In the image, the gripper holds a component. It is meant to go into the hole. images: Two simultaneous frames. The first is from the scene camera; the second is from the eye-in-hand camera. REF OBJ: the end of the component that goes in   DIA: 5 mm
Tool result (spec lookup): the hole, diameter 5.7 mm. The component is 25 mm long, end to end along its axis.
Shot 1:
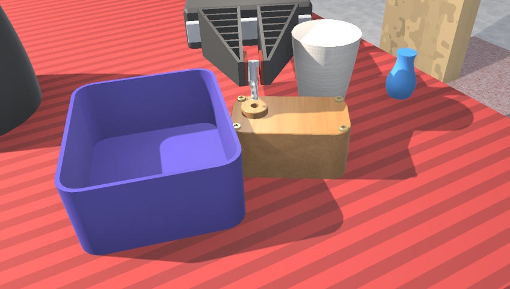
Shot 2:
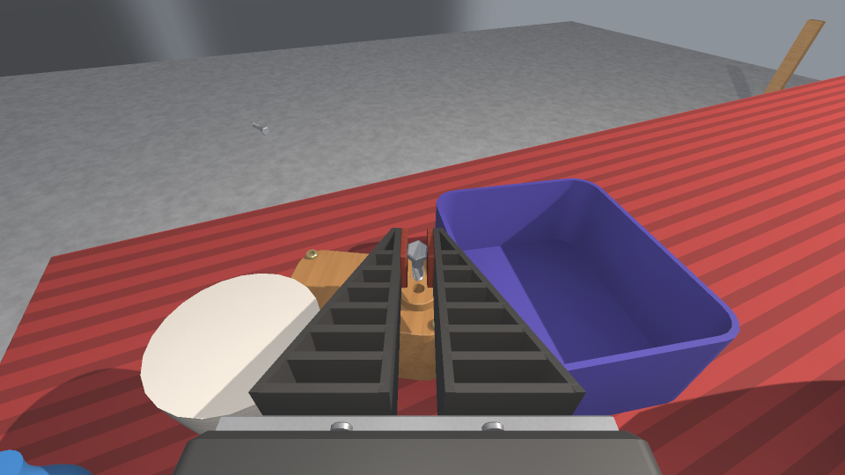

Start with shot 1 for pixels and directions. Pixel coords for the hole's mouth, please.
(254, 105)

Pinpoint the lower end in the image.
(254, 99)

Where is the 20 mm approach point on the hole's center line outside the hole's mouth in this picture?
(253, 79)

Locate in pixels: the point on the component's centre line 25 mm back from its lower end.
(253, 61)

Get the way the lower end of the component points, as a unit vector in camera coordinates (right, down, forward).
[0.03, 0.96, 0.29]

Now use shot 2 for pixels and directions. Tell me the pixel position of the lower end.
(418, 276)

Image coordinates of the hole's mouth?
(418, 288)

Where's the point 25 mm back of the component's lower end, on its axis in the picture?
(417, 249)

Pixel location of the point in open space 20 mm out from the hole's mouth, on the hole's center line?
(418, 256)

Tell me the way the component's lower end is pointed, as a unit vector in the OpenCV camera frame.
[0.02, 0.50, 0.86]

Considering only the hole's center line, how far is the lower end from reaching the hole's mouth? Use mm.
6.0 mm

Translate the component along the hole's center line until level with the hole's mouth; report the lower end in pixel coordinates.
(418, 285)

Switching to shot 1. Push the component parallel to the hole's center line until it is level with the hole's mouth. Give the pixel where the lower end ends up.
(255, 107)

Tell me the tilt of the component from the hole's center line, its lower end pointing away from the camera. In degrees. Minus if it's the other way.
-19.8

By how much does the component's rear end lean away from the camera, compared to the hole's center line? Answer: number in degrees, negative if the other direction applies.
19.8

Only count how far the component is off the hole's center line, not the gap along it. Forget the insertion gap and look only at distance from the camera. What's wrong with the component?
Too close to the camera.

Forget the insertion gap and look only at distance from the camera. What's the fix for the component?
Move it away from the camera.

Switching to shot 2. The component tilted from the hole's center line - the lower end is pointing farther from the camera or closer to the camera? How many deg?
farther, 19.8 deg

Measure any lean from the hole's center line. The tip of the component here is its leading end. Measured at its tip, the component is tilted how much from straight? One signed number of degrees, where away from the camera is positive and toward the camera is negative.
+19.8°

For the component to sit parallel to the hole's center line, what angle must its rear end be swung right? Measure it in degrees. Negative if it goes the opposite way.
0.9
